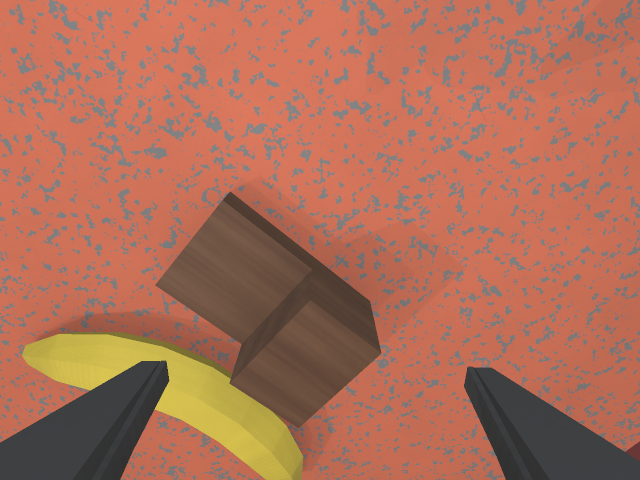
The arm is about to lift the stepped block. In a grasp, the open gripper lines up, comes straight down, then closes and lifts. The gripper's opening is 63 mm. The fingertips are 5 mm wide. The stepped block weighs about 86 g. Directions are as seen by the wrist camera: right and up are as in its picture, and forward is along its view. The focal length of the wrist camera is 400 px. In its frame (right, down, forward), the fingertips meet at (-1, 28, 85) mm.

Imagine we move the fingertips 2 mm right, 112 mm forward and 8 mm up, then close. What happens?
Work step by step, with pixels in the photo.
Open fingertips: (259, 279) and (387, 281)
Their height above the table: 10 mm
Way in: a finger hits the stepped block at (257, 288).
Answer: A finger hits the stepped block on the way in.

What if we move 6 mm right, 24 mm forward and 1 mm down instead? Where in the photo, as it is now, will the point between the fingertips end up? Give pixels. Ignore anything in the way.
(340, 348)

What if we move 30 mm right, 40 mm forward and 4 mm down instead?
(412, 342)
